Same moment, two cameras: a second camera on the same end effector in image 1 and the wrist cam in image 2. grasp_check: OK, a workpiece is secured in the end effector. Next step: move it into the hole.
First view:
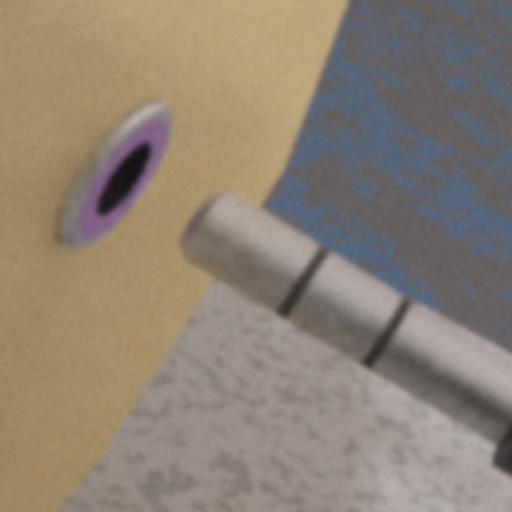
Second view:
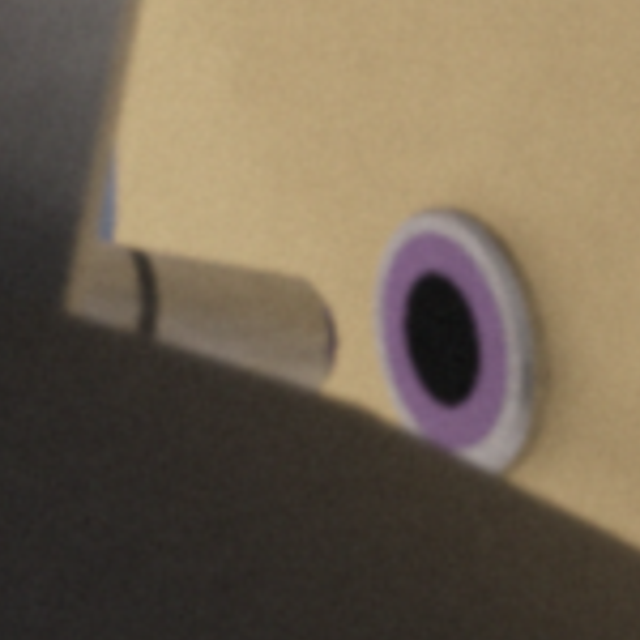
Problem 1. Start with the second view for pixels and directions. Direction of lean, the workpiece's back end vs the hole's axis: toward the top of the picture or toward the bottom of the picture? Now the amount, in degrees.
Up, 6°
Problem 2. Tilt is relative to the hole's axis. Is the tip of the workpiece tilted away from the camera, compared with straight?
No
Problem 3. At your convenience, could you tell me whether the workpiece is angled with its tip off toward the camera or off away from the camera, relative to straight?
Toward
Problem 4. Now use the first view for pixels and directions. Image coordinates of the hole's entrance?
(124, 178)
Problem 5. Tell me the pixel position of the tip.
(196, 217)
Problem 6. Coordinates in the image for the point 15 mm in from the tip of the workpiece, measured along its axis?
(364, 319)
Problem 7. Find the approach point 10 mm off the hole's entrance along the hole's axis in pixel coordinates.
(238, 245)
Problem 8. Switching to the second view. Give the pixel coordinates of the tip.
(317, 341)
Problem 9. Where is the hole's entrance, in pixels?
(441, 338)
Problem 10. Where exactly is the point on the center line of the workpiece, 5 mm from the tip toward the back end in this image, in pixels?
(215, 323)
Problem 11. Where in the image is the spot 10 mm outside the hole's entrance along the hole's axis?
(241, 322)
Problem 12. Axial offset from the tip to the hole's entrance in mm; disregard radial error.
6.3 mm
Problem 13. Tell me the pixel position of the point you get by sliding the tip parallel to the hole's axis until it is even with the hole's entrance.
(444, 351)
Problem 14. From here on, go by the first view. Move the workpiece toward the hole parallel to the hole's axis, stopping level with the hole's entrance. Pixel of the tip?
(123, 175)
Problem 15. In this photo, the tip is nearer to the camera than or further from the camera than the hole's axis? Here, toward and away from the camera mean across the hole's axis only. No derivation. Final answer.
Nearer
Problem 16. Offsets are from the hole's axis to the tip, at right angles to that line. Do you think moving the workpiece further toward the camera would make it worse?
Yes
